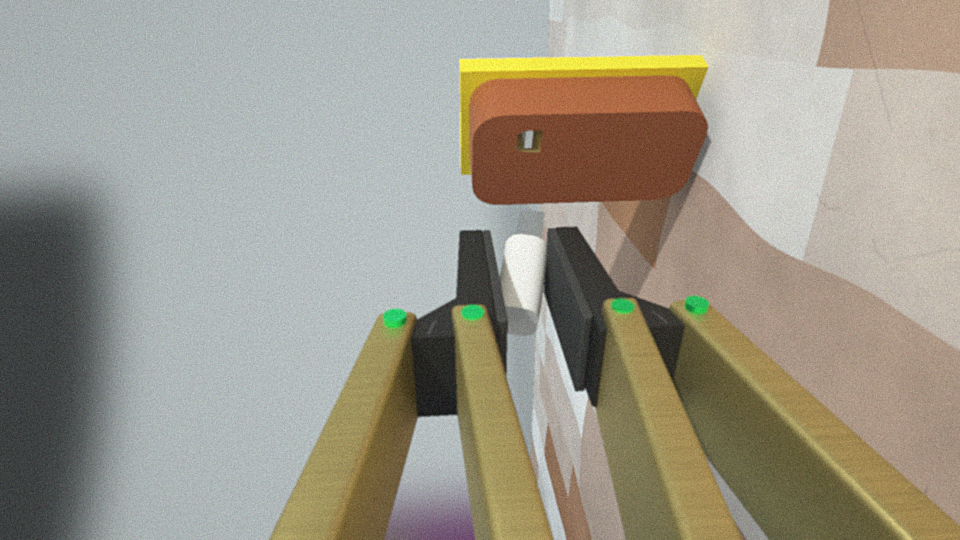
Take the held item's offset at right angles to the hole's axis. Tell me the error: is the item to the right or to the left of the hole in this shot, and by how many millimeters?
To the left, 3.6 millimeters
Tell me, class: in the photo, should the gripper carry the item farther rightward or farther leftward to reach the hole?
It should carry it farther rightward.
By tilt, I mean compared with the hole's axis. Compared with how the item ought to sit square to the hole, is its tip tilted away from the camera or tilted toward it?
Away from the camera
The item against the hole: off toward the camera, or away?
away
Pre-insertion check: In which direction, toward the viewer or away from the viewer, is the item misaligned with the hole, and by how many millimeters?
Away from the viewer, 5.2 mm
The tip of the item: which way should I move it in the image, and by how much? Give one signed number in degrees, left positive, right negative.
13°
